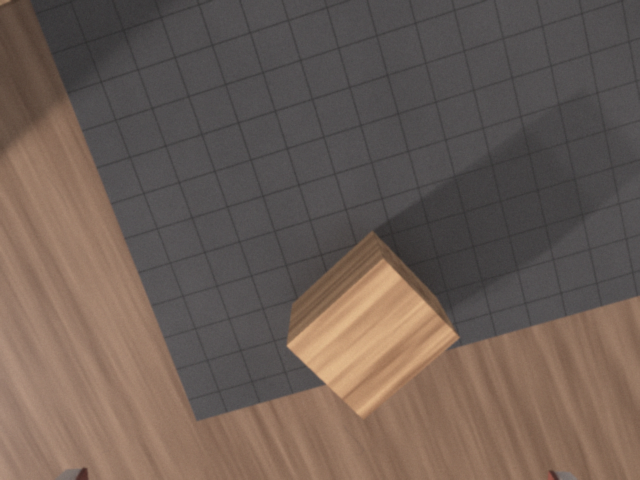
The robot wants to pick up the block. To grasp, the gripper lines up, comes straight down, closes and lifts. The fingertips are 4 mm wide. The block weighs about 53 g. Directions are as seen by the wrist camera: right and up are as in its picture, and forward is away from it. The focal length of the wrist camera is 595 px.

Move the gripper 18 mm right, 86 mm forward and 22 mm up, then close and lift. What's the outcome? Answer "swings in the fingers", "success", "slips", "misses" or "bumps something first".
success
